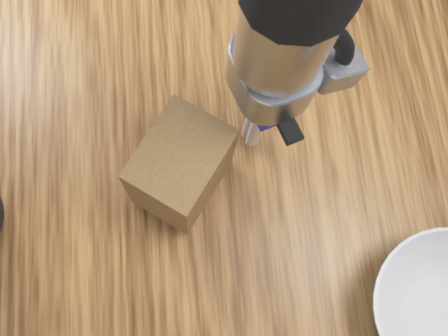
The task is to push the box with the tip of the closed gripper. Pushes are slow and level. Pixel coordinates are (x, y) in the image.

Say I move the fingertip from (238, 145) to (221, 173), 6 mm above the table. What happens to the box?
It slides, and turns clockwise by about 20° (seen from above).

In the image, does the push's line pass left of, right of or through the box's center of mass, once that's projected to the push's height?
Right of it

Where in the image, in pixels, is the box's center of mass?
(180, 169)

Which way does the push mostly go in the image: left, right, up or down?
down
